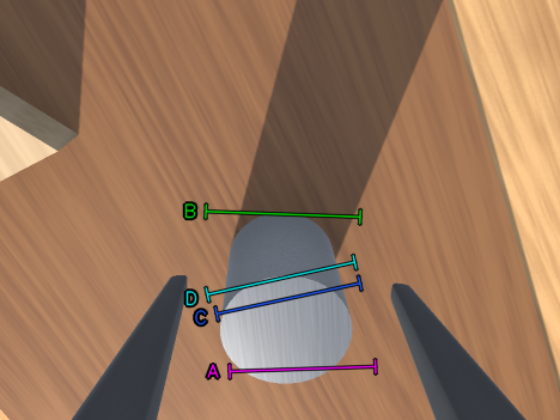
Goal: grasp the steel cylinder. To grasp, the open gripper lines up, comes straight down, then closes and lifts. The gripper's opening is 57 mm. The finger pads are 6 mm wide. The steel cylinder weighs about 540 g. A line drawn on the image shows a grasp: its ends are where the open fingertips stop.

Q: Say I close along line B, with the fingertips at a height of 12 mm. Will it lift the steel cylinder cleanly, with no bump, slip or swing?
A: No.
